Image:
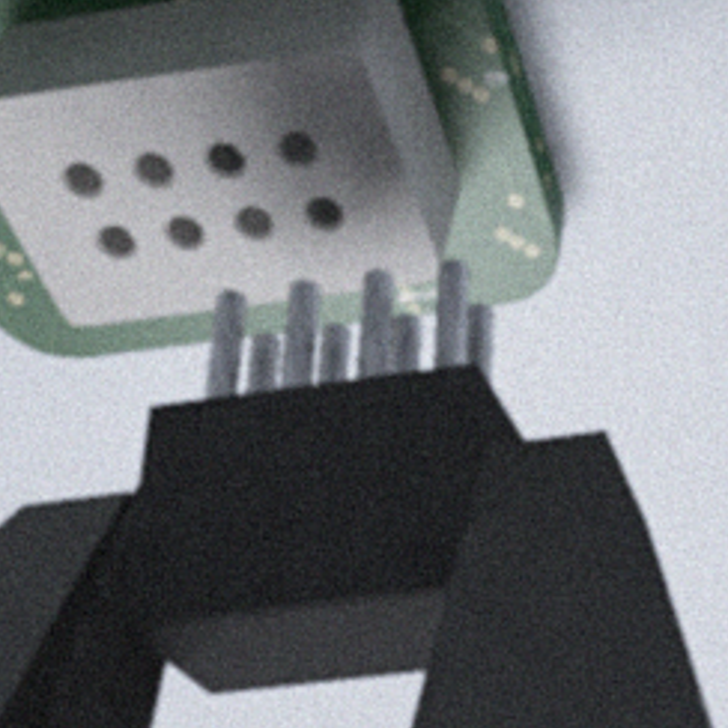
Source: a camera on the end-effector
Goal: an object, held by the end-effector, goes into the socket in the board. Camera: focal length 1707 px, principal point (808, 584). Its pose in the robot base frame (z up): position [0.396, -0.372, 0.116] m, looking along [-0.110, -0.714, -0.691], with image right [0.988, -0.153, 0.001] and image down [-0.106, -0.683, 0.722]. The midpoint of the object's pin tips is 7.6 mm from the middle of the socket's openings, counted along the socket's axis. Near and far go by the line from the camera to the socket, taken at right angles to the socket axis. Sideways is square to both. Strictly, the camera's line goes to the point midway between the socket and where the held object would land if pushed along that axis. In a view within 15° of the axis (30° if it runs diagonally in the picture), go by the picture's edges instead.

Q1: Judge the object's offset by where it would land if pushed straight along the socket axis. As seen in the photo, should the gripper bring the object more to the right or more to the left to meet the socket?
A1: It should bring it more to the left.
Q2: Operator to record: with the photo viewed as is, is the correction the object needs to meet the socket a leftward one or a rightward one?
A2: Leftward
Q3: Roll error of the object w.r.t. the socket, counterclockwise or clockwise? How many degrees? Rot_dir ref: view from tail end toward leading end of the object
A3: counterclockwise, 1°
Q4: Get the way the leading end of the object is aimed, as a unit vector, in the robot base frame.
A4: [0.00, 0.32, -0.95]
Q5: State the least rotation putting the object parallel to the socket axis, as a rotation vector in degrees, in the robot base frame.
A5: [-18, 0, 0]
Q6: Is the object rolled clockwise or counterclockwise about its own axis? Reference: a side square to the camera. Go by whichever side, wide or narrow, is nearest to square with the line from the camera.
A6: counterclockwise
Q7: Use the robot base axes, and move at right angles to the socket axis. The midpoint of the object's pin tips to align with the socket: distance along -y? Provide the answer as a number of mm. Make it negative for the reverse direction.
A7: -5.1
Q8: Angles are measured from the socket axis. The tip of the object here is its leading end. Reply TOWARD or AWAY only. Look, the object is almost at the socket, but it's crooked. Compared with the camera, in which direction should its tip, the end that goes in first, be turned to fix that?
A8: AWAY
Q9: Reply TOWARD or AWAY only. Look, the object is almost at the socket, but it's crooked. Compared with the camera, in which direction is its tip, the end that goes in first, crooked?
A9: TOWARD
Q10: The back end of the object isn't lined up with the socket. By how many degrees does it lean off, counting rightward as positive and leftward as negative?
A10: +11°
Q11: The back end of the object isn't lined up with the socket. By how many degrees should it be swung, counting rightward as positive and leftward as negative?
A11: -11°
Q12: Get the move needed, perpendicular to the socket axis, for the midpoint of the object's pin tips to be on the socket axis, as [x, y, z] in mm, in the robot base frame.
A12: [-10.6, 5.1, 0.0]
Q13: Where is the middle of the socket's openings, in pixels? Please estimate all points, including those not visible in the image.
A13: (204, 197)
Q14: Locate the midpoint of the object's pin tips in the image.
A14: (357, 305)
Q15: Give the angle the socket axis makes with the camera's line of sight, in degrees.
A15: 38°
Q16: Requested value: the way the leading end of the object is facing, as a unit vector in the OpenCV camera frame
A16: [-0.05, -0.90, 0.43]
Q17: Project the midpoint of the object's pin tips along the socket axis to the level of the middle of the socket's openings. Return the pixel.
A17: (377, 238)
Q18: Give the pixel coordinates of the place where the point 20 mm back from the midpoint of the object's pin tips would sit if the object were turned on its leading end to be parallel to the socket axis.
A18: (295, 512)
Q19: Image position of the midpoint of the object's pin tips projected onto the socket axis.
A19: (176, 263)
